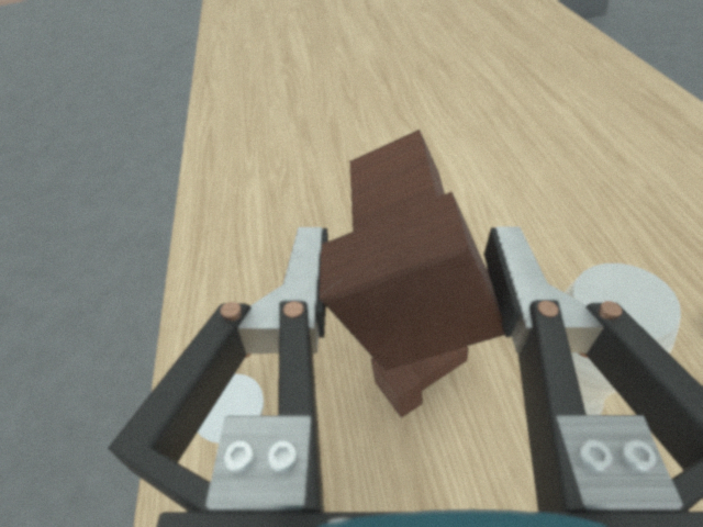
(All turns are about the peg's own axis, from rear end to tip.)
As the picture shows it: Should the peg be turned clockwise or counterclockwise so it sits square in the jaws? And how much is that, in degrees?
27° clockwise
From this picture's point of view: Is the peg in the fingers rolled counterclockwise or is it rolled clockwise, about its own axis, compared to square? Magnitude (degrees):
27° counterclockwise
